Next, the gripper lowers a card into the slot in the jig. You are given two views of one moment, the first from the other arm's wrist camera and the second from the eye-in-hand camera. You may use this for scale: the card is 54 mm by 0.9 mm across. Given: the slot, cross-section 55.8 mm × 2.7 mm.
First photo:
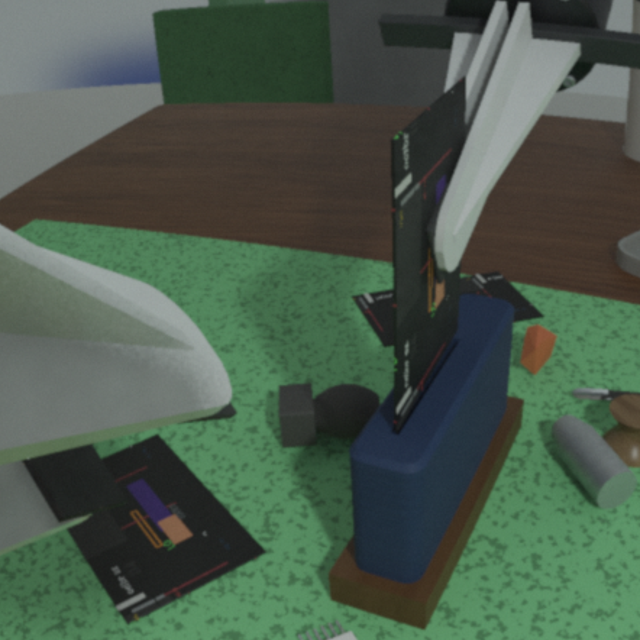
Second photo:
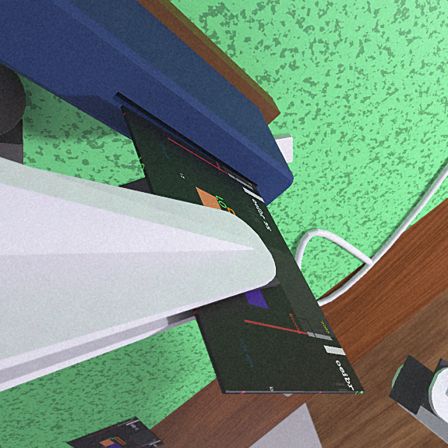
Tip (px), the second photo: [198, 152]
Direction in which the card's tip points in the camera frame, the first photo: [0.05, 0.77, 0.64]
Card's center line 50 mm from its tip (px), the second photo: [254, 271]
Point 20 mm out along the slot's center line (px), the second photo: [210, 189]
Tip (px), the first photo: [428, 376]
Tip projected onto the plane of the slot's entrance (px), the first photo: [428, 382]
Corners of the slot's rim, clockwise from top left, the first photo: [453, 337], [460, 339], [398, 435], [389, 433]
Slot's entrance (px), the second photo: [196, 148]
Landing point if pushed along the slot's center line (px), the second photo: [197, 148]
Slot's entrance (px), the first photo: [428, 382]

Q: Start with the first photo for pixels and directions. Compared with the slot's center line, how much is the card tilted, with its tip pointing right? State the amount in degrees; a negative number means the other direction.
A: -0.6

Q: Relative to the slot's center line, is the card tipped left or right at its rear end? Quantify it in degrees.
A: Right, 0.6°
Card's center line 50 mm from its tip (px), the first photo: [431, 230]
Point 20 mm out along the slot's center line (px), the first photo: [429, 325]

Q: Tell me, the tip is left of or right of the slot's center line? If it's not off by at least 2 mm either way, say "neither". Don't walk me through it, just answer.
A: neither

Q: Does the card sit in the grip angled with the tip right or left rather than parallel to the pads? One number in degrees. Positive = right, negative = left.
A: -2.1

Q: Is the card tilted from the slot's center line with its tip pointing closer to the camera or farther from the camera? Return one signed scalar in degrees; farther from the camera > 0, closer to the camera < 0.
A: 4.6

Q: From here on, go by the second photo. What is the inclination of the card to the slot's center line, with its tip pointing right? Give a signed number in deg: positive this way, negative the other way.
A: -4.0

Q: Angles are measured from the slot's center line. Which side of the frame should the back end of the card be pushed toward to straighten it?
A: Left
